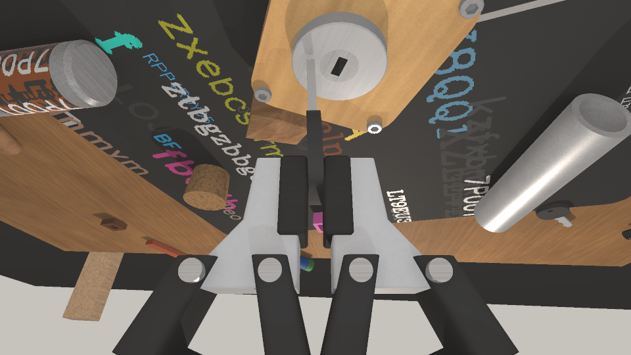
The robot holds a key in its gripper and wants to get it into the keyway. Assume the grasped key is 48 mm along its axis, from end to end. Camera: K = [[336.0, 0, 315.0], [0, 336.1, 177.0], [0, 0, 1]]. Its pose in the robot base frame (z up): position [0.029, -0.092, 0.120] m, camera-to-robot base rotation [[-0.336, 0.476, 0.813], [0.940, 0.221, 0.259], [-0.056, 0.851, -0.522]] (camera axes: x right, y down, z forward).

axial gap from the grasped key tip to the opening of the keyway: 1.3 mm
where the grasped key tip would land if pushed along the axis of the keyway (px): [310, 59]

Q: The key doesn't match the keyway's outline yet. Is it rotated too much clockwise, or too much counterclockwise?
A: It's rotated too much counterclockwise.

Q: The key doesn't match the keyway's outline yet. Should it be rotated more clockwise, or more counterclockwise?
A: It should be rotated more clockwise.
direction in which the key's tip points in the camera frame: [-0.04, -0.84, 0.54]

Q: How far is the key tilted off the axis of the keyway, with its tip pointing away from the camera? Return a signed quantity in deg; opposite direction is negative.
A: 1

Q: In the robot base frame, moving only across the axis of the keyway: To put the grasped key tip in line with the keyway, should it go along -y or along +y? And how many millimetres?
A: +y, 9.3 mm

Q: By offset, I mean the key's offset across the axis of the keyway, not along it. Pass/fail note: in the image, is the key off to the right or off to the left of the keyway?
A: Off to the left

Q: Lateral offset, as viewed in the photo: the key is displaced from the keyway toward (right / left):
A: Left
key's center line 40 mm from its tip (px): [314, 168]

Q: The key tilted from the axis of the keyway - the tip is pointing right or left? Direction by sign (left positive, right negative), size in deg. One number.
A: 5

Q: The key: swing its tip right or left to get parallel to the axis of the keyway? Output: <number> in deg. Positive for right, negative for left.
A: 5
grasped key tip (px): [310, 62]

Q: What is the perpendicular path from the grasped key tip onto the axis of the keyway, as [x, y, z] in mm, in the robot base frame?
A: [-0.8, 9.3, 0.0]
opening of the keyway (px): [339, 66]
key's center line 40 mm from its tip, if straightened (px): [300, 170]

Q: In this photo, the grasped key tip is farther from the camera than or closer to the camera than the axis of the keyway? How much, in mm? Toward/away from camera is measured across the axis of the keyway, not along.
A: closer, 2.2 mm

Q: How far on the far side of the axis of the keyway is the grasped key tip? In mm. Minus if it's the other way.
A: -2.2
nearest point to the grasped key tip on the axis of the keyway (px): [339, 69]

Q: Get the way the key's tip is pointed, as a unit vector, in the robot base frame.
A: [0.05, -0.08, -1.00]
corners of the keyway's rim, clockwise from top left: [339, 56], [348, 59], [339, 76], [330, 73]
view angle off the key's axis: 38°
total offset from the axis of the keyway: 9.3 mm
